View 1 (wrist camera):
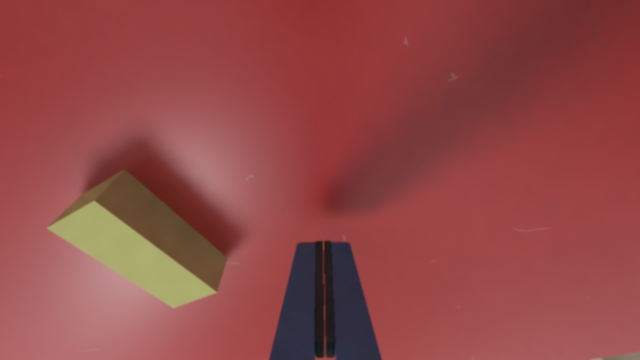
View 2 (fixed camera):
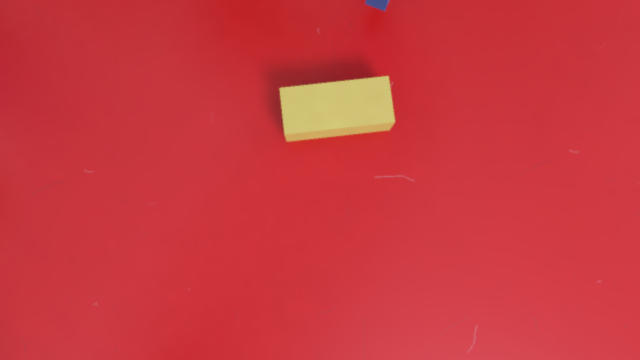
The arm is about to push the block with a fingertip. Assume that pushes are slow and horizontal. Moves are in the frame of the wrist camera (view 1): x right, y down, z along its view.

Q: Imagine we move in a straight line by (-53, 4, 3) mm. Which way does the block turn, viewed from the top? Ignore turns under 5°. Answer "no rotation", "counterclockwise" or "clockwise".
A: clockwise

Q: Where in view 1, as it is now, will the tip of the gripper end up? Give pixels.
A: (160, 259)
